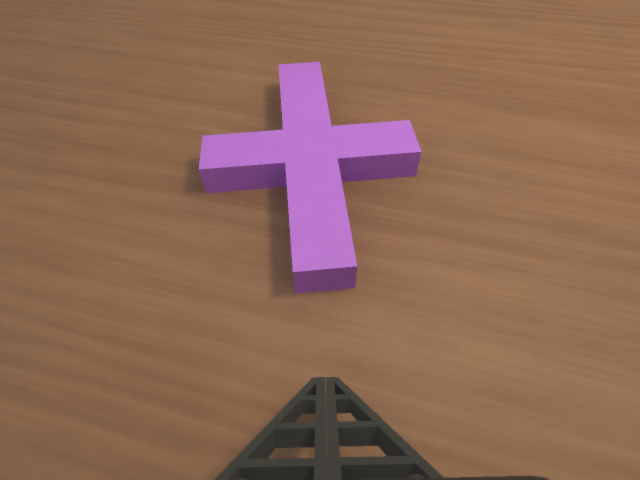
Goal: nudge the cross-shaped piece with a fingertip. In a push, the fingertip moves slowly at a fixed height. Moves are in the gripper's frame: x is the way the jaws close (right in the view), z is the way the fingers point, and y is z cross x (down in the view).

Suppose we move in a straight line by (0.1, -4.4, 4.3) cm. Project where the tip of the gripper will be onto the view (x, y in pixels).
(324, 251)

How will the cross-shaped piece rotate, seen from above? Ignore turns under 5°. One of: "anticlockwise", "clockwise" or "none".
none

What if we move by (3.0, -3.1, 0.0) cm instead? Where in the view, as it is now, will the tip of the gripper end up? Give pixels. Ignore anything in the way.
(404, 301)

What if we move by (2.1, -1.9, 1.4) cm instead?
(374, 321)

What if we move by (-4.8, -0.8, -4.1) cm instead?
(154, 425)
